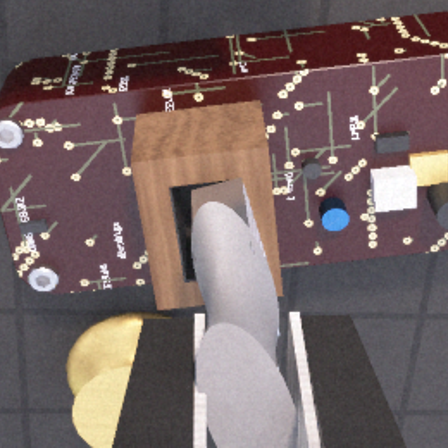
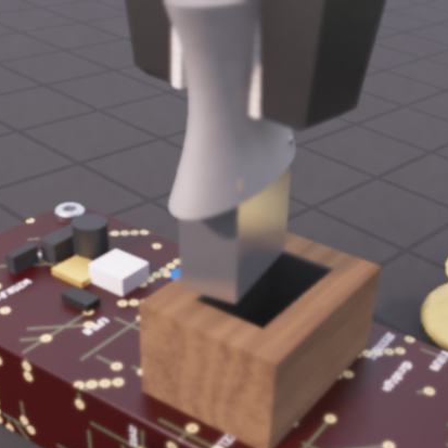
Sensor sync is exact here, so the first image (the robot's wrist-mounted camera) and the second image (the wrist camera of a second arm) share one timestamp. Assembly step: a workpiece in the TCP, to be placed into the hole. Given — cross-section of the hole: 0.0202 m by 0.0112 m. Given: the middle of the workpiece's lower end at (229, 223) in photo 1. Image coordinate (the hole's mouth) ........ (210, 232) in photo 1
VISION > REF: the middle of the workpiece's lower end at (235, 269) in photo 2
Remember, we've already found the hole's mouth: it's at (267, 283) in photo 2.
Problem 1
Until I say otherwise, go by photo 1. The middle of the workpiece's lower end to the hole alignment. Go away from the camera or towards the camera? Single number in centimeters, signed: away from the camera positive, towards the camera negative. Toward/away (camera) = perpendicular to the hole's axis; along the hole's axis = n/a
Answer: 0.39
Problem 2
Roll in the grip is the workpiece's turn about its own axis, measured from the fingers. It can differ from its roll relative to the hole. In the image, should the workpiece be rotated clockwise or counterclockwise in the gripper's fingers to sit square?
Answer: clockwise
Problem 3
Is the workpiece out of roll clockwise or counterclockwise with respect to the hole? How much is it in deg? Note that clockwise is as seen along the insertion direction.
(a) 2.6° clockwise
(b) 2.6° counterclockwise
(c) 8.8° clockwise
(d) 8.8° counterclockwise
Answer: d
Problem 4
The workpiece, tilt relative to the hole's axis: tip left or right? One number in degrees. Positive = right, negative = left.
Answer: -1.3
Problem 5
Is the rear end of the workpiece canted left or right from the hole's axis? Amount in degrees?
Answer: Right, 1.3°
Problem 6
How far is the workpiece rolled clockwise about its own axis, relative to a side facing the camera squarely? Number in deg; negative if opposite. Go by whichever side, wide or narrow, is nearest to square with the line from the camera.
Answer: -9.6
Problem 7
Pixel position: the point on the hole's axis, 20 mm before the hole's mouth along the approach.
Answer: (213, 314)
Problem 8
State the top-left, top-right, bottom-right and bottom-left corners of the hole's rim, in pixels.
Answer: (171, 188), (236, 181), (247, 273), (185, 280)
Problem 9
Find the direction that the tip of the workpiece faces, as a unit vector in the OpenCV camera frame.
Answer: [-0.06, -0.40, 0.92]
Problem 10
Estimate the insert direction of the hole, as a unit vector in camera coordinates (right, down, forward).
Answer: [-0.04, -0.40, 0.92]
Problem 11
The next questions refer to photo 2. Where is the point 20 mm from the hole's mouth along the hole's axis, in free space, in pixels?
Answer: (277, 161)
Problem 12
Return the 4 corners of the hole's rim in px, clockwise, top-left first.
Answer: (198, 299), (272, 246), (331, 269), (262, 327)
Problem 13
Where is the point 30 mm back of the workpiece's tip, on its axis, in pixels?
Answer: (241, 64)
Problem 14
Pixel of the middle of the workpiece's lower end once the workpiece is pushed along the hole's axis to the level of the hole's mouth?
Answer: (234, 285)
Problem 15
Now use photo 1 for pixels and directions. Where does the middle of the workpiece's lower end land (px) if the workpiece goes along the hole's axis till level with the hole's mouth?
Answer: (228, 213)
